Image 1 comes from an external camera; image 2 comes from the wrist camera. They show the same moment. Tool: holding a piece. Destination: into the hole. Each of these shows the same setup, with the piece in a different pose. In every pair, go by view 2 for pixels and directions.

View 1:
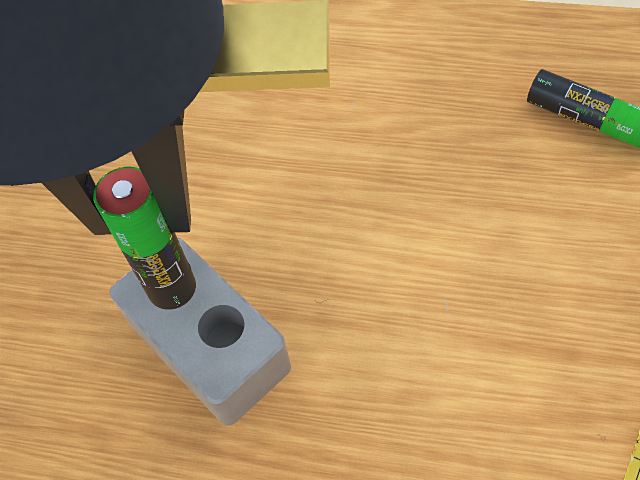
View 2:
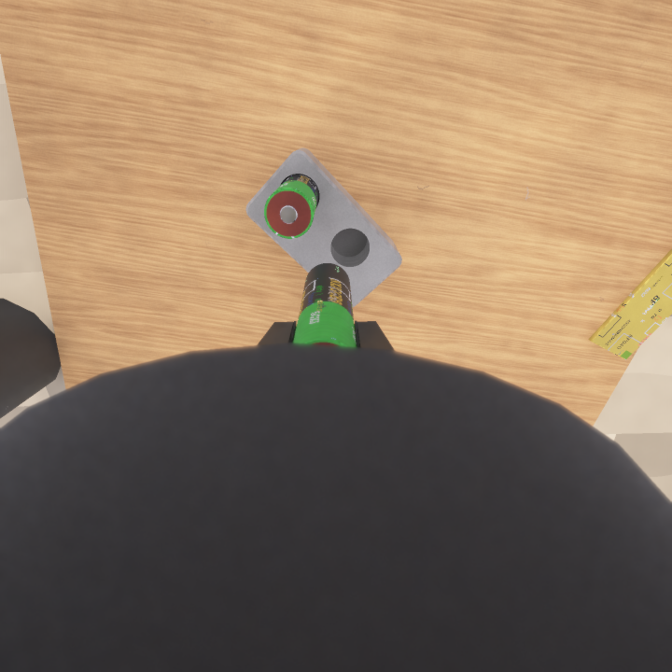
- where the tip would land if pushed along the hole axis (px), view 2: (328,254)
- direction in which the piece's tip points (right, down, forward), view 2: [0.00, -0.46, 0.89]
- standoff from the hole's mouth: 43.4 mm

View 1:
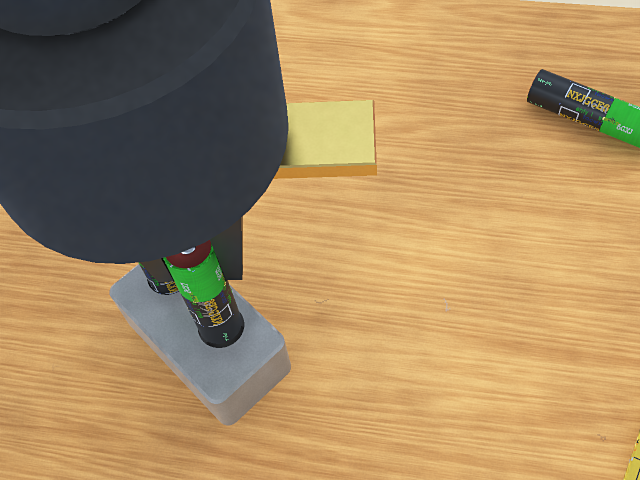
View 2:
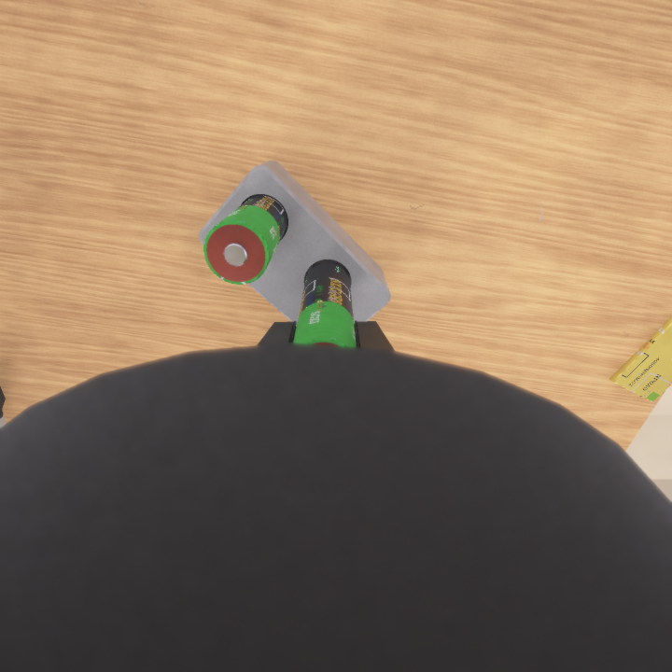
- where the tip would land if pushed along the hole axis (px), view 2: (327,282)
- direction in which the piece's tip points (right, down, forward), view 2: [0.00, -0.46, 0.89]
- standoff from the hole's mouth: 2.4 mm

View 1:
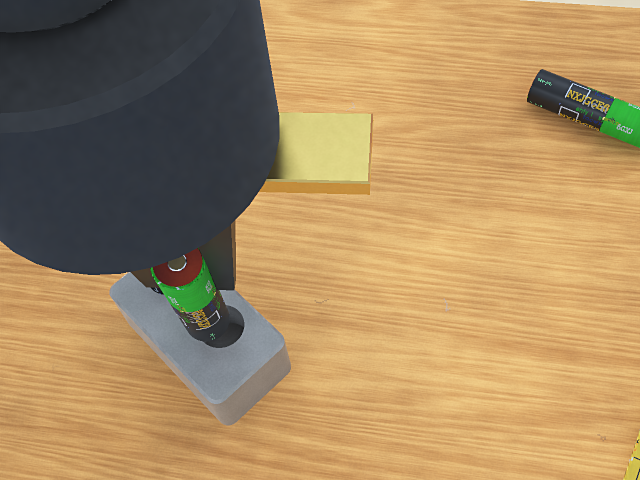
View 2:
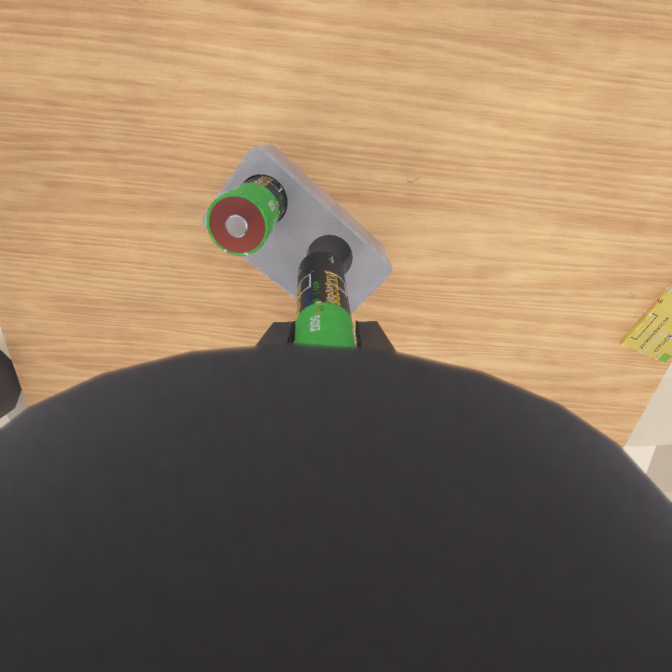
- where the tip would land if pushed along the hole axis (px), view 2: (321,263)
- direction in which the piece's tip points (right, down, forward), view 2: [-0.06, -0.57, 0.82]
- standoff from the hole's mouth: 11.5 mm
